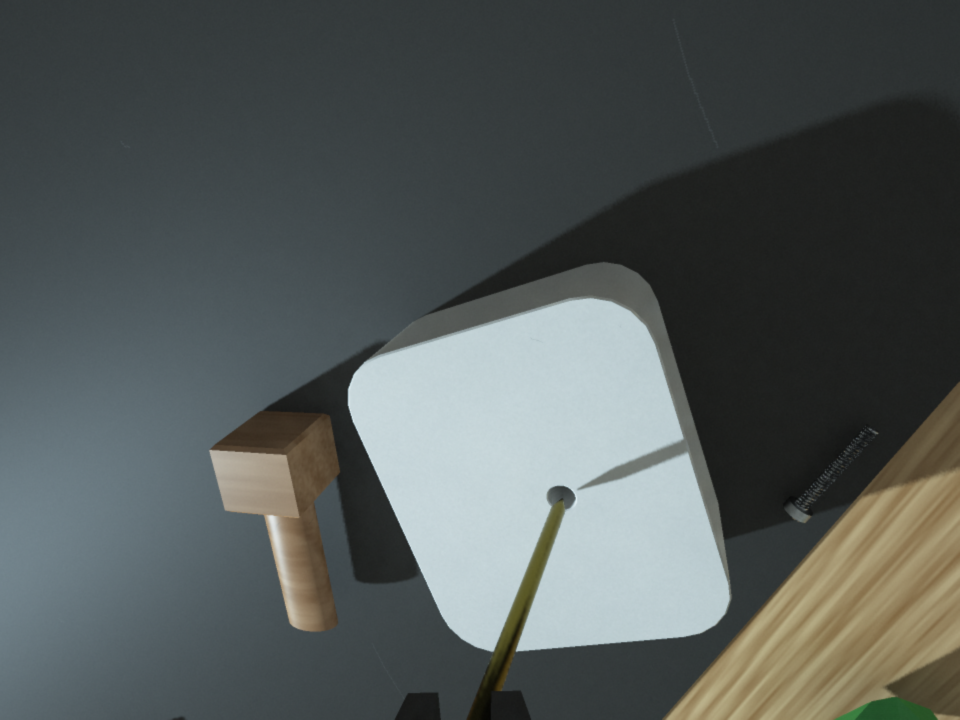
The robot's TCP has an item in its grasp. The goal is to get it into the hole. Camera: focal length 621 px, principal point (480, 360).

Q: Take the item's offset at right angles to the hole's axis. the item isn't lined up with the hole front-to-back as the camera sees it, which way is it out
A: forward, toward the camera

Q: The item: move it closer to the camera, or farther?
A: Farther

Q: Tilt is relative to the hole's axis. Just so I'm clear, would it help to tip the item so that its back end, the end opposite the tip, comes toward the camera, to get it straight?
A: No

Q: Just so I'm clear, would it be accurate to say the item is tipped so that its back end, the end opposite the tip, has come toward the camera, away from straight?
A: Yes

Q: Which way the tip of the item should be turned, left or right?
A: It should be turned to the left.
